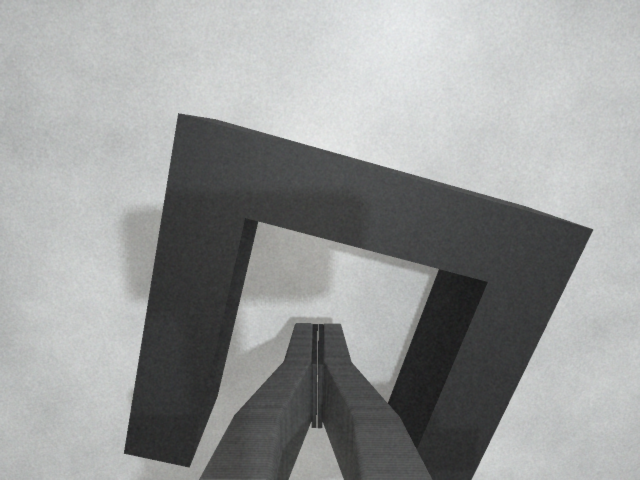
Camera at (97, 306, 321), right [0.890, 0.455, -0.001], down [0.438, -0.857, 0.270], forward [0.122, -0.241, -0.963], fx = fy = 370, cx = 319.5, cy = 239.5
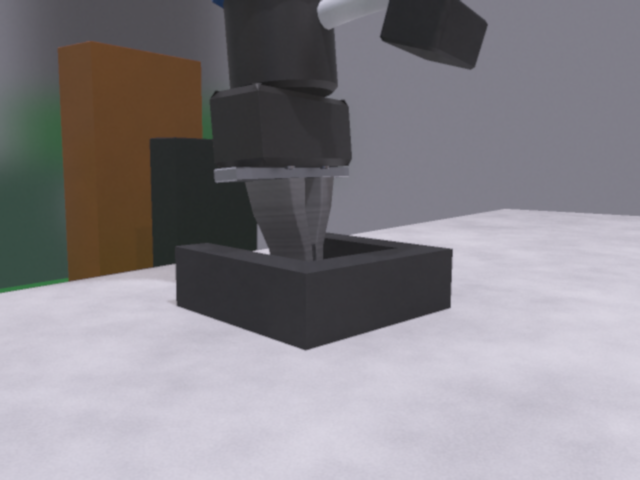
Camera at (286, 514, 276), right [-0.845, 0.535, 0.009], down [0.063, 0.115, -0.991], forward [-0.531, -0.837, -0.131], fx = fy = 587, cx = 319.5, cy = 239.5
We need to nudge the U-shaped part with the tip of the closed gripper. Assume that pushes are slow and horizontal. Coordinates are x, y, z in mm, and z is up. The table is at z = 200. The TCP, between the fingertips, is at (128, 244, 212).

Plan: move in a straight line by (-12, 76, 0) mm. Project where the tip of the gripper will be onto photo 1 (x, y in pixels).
(400, 125)

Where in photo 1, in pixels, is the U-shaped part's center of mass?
(343, 296)

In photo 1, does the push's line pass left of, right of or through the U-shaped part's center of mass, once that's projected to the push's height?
Through it

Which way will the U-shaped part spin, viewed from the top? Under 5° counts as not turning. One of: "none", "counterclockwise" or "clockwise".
none
